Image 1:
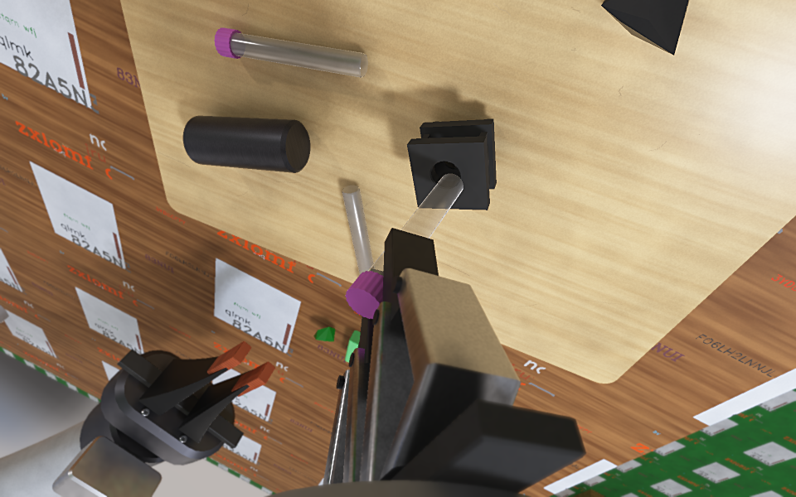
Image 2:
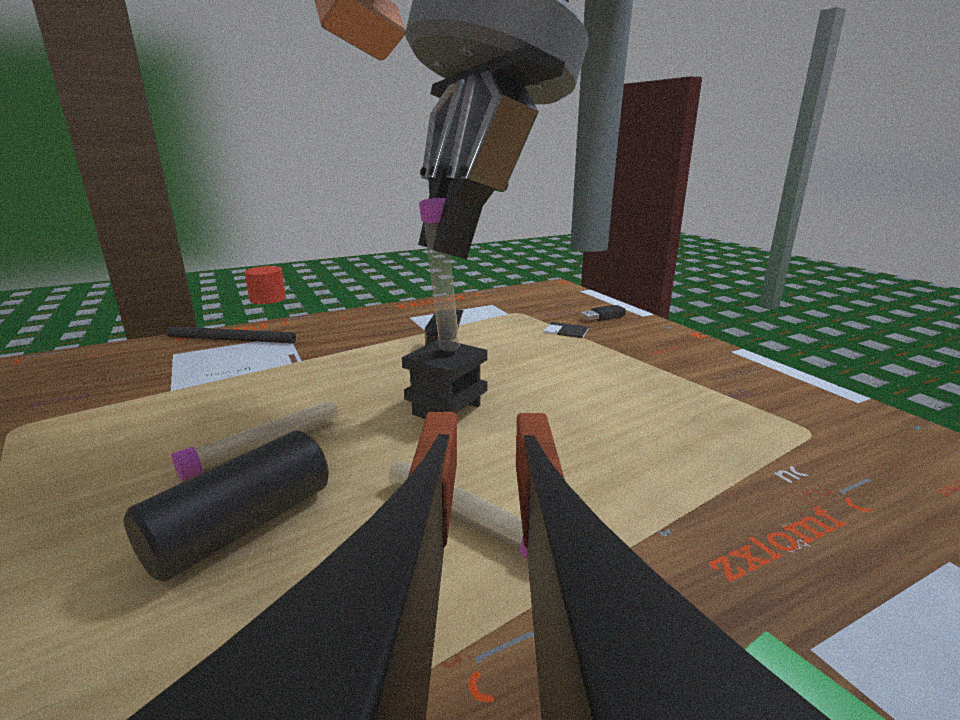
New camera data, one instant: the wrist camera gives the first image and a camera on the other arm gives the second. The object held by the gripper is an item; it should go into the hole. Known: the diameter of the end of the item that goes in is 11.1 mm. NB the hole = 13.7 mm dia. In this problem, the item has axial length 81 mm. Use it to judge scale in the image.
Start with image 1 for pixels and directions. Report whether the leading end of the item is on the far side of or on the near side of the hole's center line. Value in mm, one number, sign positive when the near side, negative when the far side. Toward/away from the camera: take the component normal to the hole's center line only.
-0.3

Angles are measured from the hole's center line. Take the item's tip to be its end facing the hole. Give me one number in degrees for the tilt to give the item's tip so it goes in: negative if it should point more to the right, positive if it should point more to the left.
+6°

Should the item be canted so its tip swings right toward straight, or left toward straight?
Left

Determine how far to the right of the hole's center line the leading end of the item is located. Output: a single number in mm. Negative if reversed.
4.7

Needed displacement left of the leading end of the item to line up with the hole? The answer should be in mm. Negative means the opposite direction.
4.7

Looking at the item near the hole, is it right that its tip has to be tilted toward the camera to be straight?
No

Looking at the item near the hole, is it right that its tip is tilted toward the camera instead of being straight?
Yes
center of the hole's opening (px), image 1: (445, 175)
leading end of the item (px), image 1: (452, 183)
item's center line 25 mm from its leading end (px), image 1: (431, 212)
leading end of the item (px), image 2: (449, 347)
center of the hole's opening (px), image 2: (441, 353)
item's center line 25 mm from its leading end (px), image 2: (445, 306)
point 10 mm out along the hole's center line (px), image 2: (441, 336)
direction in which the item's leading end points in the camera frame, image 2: [0.07, 0.87, 0.49]
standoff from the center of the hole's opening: 3.0 mm
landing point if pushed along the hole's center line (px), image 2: (449, 352)
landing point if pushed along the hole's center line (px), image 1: (454, 180)
